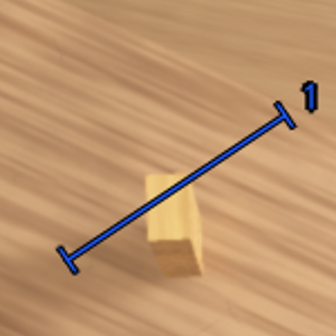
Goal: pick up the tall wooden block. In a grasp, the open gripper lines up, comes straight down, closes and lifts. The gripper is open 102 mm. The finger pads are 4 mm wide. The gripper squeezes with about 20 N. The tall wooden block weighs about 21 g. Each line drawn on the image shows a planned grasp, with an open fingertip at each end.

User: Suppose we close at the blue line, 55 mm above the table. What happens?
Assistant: A finger catches its edge, and pushes it aside.
